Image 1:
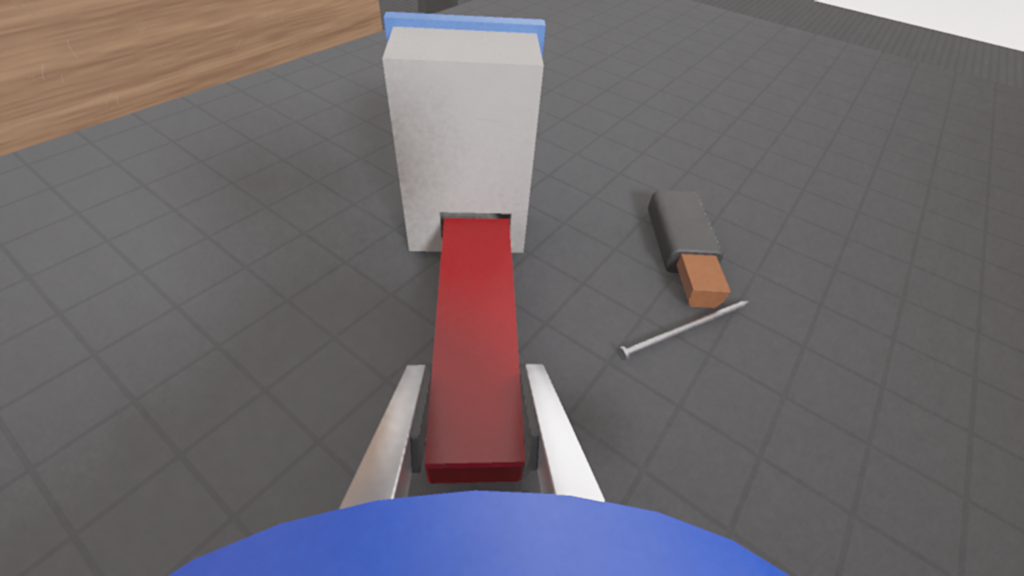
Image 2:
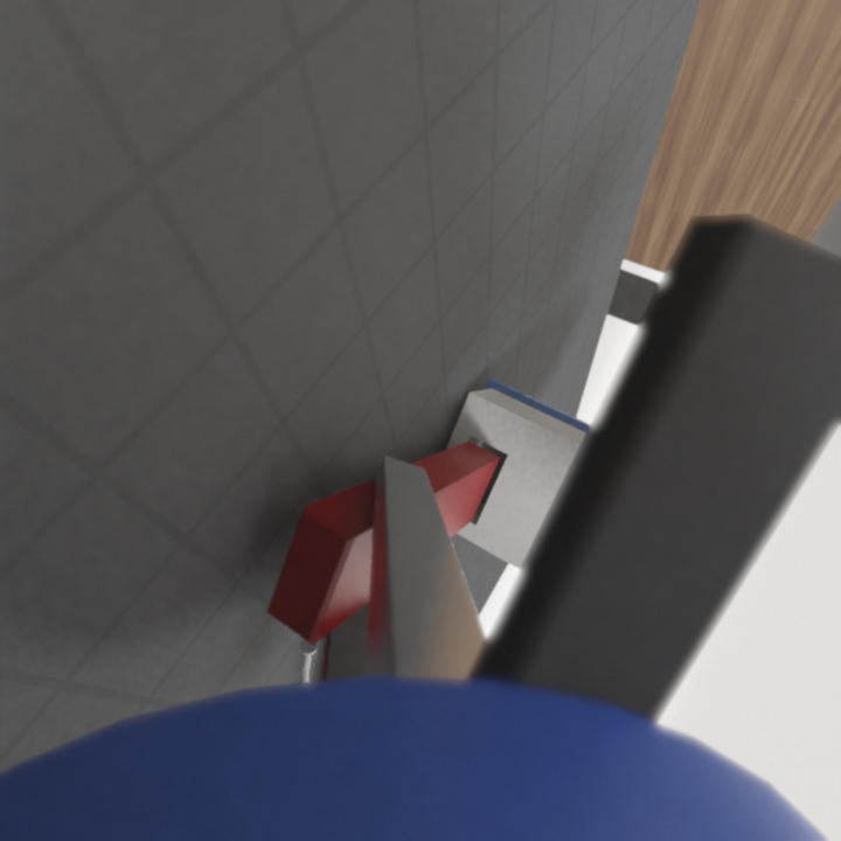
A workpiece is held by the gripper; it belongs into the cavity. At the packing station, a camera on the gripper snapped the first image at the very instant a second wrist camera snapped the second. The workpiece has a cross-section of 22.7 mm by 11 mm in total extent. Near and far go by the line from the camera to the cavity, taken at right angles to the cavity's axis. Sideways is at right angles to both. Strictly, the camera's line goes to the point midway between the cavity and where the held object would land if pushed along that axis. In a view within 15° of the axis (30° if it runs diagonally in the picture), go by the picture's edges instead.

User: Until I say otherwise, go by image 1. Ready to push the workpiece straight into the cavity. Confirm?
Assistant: Yes. It's lined up and straight, so slide it straight in.
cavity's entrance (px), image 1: (475, 227)
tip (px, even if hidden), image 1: (476, 229)
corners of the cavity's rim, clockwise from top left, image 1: (439, 212), (511, 213), (509, 241), (441, 240)
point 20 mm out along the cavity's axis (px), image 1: (475, 266)
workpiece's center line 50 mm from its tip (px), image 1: (476, 342)
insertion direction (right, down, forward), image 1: [-0.05, -0.74, 0.67]
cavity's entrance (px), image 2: (472, 480)
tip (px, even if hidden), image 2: (470, 481)
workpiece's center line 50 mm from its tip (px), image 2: (400, 522)
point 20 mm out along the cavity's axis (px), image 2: (449, 494)
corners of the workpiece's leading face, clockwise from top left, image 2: (470, 444), (497, 458), (470, 517), (445, 503)
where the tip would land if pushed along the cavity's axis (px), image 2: (470, 481)
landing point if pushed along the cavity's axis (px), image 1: (476, 228)
